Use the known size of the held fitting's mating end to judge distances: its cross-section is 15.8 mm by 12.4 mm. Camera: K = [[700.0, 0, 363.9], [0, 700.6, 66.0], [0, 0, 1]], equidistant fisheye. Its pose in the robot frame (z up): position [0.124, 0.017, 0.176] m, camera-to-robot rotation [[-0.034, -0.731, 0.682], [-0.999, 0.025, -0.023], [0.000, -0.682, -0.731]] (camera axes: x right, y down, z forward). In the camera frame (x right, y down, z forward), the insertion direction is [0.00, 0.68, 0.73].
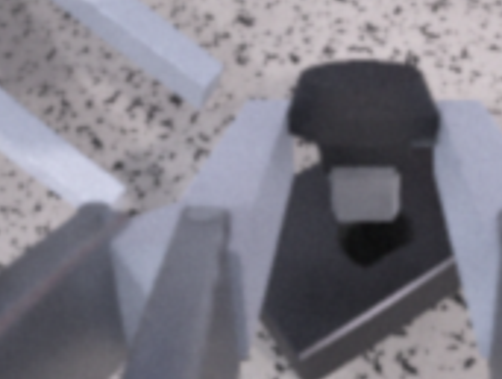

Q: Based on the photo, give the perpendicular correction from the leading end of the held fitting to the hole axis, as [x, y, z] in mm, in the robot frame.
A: [-5.5, -2.6, 0.0]

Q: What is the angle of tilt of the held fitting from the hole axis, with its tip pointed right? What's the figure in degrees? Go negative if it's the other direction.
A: +1

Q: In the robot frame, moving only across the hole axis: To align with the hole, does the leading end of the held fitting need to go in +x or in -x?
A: -x

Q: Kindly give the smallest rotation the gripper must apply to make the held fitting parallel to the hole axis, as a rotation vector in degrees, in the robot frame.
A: [1, 5, 0]

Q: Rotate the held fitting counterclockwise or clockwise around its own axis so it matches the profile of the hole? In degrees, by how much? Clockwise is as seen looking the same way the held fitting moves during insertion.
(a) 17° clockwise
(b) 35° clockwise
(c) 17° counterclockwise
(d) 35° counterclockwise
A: d

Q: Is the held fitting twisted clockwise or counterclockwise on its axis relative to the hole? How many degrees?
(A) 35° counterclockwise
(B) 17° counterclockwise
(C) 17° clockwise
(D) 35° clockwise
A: D

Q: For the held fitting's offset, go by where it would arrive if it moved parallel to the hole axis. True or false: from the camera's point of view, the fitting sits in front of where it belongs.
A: False

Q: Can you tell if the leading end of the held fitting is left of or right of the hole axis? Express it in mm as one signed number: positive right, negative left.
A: -2.9

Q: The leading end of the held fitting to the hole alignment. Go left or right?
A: Right

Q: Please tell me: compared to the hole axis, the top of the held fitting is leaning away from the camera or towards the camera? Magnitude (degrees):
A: 5° towards

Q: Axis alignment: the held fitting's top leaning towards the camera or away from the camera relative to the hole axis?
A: Towards

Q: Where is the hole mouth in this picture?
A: (376, 235)

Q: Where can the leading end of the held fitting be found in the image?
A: (365, 205)

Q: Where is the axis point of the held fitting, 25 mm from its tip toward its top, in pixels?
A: (363, 152)

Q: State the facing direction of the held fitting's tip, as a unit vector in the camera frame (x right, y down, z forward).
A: [0.02, 0.62, 0.78]

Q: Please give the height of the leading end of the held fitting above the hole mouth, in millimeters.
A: 5.3

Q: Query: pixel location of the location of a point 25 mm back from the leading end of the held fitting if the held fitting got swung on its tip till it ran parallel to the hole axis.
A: (365, 144)

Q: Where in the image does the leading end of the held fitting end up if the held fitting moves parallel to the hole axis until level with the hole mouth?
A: (365, 216)

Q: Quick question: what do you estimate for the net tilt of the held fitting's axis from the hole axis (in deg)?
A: 5
